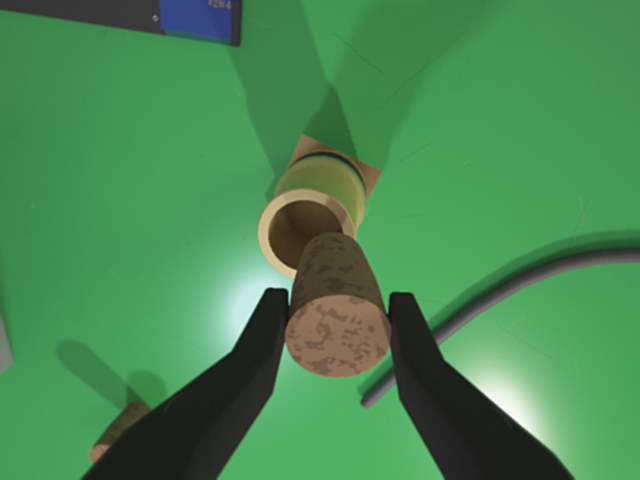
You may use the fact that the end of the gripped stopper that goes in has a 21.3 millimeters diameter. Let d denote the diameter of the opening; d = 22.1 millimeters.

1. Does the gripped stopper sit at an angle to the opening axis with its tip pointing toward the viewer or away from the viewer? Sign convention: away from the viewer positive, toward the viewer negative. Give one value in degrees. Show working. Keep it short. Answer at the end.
Tip at [332, 259]
30 mm back along its center line: [338, 332]
If it were straight, that would be at [321, 314]
The difference has a component of 14.3 px away from the viewer
At about 4.13 px/mm, that's 14.3 / 4.13 = 3.5 mm
Its back end leans asin(3.5 / 30) = 7° that way, so its tip points toward the viewer
Final answer: -7
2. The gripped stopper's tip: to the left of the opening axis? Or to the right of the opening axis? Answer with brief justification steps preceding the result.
Tip at [332, 259], opening at [305, 236]
Gap along the axis ≈ 7.7 mm
Pushed straight in, it lands at [334, 249]
Its miss has a component of 31.7 px to the right
Scale that way ≈ 3.48 px/mm
Offset = 31.7 / 3.48 = 9.1 mm
Final answer: right
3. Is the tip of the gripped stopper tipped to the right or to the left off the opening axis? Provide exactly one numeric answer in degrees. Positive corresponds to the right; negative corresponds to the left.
-9
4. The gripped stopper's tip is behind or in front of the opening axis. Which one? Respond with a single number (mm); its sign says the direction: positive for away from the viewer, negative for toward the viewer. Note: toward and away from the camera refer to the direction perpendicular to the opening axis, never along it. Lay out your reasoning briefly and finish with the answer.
Tip at [332, 259], opening at [305, 236]
Gap along the axis ≈ 7.7 mm
Pushed straight in, it lands at [334, 249]
Its miss has a component of 3.5 px away from the viewer
Scale that way ≈ 3.24 px/mm
Offset = 3.5 / 3.24 = 1.1 mm
Final answer: 1.1
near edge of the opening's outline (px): [315, 201]
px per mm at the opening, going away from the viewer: 3.3
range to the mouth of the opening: 13.0 cm
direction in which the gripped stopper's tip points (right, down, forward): [-0.01, -0.48, 0.88]
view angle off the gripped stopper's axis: 31°
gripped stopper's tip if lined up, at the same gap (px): [301, 246]
